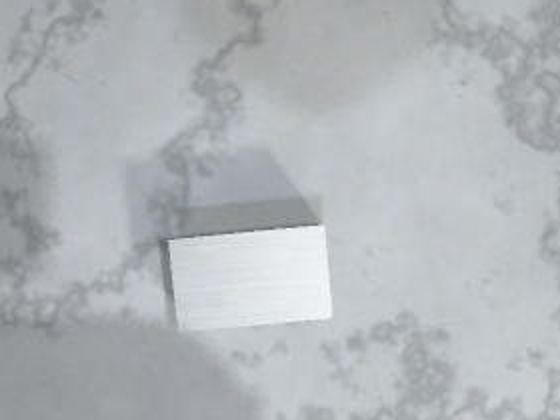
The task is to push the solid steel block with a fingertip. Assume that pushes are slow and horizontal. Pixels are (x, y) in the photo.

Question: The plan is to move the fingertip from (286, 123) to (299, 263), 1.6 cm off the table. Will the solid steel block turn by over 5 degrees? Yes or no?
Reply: Yes
